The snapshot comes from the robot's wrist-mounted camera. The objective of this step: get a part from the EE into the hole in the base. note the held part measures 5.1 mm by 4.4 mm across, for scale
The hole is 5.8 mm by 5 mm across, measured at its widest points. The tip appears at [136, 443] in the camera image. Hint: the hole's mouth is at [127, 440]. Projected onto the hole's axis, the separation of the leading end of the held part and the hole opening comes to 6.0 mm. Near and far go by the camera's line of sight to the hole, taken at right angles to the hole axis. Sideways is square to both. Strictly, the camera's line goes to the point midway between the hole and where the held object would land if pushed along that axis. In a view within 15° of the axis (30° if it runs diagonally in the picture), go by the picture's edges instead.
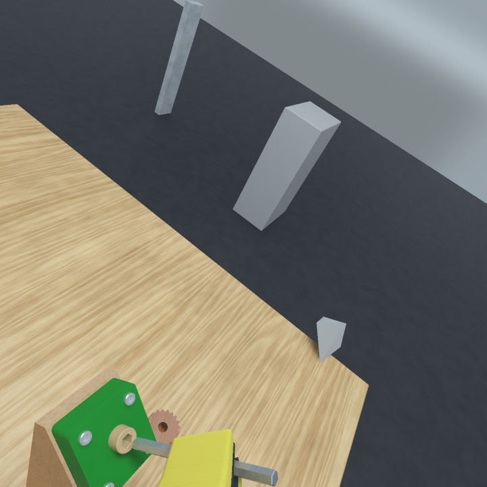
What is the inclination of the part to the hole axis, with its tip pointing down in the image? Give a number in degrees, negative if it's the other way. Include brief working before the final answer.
Tip at [136, 443]
50 mm back along its center line: [233, 467]
If it were straight, that would be at [228, 485]
The difference has a component of 17.8 px up in the image
At about 3.36 px/mm, that's 17.8 / 3.36 = 5.3 mm
Its rear end leans asin(5.3 / 50) = 6° that way, so its tip points down in the image
=> 6
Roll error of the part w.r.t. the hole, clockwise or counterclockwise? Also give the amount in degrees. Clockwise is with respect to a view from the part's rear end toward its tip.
Unclear from this view: somewhere between 23° clockwise and 5° counterclockwise. I'd look again from closer, or from another side.
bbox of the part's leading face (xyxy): [132, 437, 140, 449]
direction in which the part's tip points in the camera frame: [-0.85, 0.12, 0.52]
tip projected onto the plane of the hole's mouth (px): [127, 439]
